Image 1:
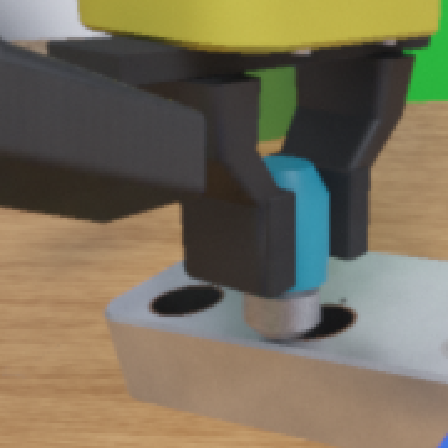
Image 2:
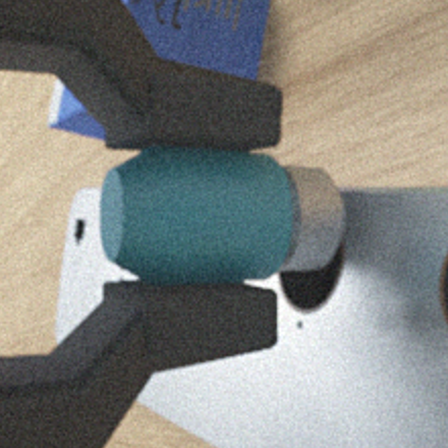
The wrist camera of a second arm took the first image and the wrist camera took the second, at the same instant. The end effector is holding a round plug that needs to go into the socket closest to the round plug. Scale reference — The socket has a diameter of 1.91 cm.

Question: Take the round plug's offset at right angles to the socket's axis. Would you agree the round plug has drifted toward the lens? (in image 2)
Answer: Yes
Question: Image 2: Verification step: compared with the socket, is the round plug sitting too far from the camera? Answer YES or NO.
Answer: NO
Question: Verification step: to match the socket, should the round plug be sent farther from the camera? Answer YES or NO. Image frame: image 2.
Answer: YES
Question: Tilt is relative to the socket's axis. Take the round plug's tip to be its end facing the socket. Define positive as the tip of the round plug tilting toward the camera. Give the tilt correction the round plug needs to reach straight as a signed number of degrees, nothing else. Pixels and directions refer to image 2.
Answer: -6
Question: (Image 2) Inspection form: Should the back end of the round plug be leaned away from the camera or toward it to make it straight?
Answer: The back end should be leaned 6° toward the camera.
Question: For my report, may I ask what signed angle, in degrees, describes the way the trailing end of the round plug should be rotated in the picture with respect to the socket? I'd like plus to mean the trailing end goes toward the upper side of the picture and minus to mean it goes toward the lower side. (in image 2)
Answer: +9°
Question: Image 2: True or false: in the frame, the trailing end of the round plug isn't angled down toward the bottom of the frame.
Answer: False
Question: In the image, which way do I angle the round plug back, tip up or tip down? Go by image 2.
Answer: Tip down
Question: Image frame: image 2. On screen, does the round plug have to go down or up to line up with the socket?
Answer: Down
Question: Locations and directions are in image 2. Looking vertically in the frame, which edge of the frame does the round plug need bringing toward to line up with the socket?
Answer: The bottom edge
